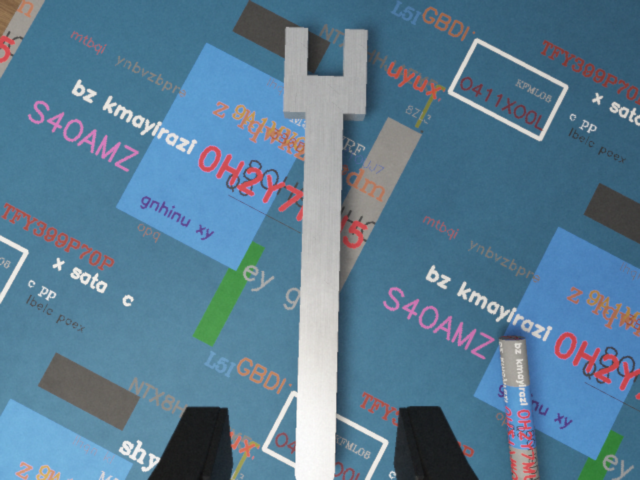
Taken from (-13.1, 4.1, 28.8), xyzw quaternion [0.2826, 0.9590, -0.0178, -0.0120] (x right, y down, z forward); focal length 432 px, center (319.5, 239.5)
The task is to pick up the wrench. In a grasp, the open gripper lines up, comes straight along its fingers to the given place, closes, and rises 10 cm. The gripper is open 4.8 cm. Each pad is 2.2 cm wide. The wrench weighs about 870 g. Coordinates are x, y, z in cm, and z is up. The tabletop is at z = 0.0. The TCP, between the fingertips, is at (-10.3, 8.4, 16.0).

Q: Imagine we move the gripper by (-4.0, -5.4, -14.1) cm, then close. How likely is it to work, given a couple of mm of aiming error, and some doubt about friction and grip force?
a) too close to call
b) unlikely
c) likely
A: a

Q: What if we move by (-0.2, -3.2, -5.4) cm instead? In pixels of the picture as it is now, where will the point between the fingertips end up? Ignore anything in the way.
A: (276, 314)

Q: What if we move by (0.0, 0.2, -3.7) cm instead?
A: (316, 399)

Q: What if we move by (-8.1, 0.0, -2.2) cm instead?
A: (508, 281)

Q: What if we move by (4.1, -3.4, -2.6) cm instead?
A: (163, 386)
